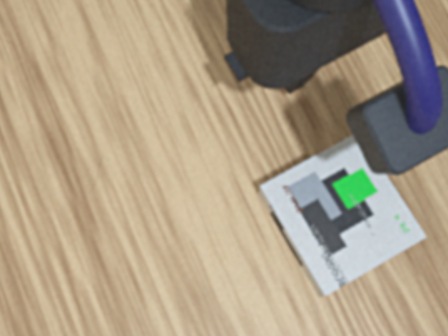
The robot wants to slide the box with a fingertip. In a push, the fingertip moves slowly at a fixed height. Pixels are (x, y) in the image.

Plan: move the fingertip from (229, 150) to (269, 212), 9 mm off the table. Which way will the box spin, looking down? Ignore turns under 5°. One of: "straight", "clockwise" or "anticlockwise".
anticlockwise
